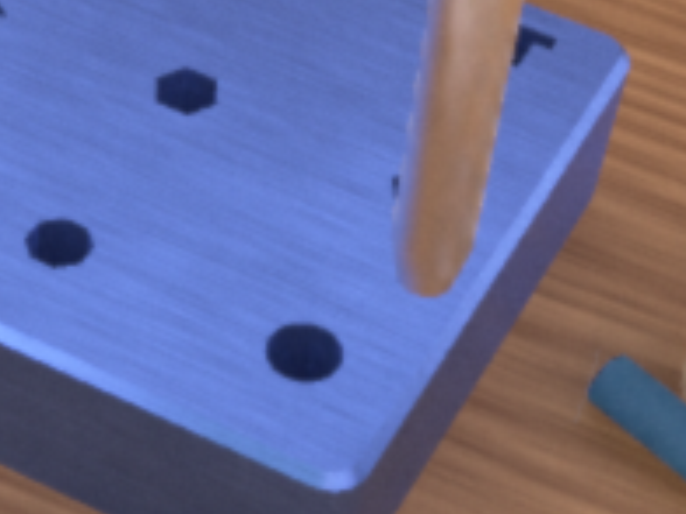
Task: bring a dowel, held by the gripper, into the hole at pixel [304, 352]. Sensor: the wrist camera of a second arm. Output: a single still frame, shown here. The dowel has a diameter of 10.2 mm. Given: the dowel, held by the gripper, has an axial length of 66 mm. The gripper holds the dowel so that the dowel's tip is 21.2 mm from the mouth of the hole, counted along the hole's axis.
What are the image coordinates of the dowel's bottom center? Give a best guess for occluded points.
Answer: (424,279)
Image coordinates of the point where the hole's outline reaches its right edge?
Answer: (343,358)
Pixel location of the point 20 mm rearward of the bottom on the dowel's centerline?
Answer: (450,142)
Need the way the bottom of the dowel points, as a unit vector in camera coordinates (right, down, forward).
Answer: [-0.10, 0.72, 0.69]
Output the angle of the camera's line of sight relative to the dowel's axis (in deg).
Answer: 53.6°
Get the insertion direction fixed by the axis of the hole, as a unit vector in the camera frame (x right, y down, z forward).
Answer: [-0.08, 0.59, 0.80]
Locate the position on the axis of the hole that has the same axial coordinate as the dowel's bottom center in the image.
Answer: (319,240)
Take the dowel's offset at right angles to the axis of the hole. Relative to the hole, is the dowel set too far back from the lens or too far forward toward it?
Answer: Too far forward toward the lens, 4 mm.
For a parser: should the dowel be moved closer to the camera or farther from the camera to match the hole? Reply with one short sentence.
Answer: It should be moved farther from the camera.
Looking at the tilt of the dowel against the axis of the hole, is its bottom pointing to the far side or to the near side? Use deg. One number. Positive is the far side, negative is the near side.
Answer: -10.1
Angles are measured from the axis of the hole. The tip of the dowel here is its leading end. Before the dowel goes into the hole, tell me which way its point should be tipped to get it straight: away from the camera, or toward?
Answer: Away
